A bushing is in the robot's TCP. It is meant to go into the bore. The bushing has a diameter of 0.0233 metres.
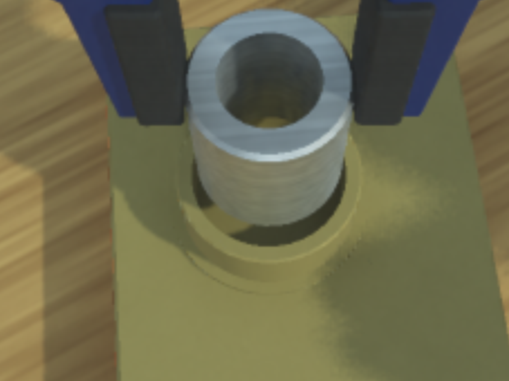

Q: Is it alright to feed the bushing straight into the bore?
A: Yes. It's lined up and straight, so slide it straight in.
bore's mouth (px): (268, 173)
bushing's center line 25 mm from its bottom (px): (269, 80)
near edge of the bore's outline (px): (268, 246)
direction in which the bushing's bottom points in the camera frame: [0.02, 0.33, 0.94]
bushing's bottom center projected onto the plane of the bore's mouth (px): (269, 170)
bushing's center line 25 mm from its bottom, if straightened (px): (269, 80)
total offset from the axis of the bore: 0.4 mm
